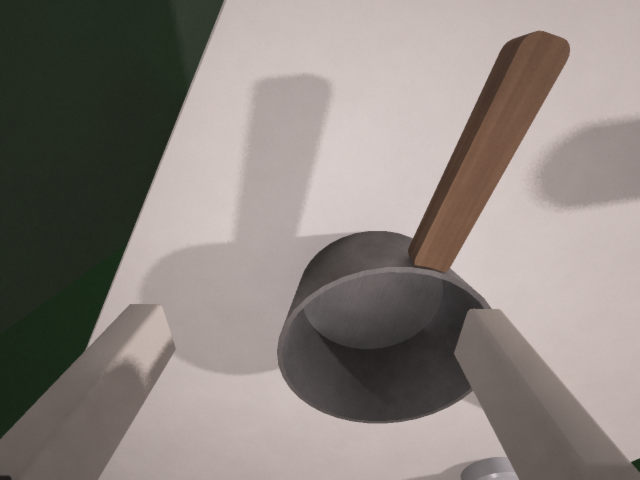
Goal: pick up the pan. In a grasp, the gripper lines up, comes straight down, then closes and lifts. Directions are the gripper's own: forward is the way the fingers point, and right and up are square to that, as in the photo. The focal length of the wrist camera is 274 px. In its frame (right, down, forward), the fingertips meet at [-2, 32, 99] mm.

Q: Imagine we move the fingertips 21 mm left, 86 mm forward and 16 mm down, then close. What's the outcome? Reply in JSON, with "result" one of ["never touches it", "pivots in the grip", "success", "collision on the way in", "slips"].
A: {"result": "collision on the way in"}
